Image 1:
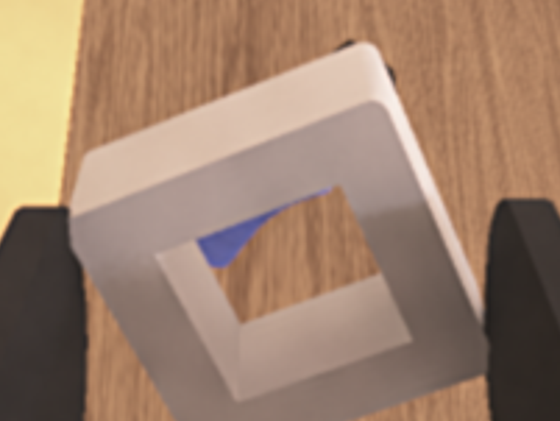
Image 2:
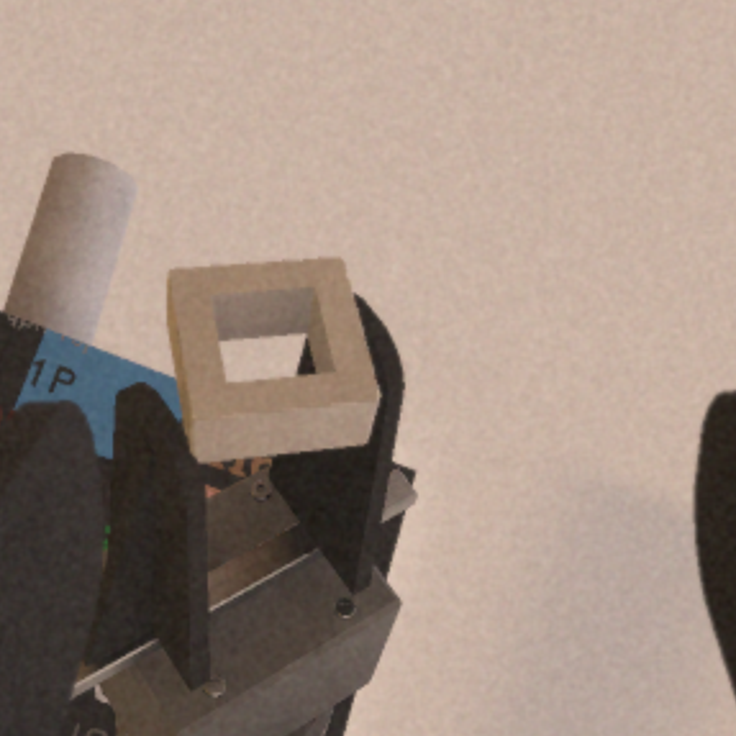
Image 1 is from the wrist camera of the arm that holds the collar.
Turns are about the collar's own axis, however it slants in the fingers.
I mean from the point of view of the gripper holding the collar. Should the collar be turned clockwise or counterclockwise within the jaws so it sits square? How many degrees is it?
clockwise, 22.6 degrees
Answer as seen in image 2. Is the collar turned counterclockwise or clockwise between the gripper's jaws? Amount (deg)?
clockwise, 22.6 degrees
